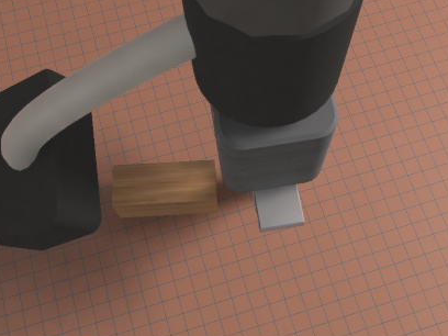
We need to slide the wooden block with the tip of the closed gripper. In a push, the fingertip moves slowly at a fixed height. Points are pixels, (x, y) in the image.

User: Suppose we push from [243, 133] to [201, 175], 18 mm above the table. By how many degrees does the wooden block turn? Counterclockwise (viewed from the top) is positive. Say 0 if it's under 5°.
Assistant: -27
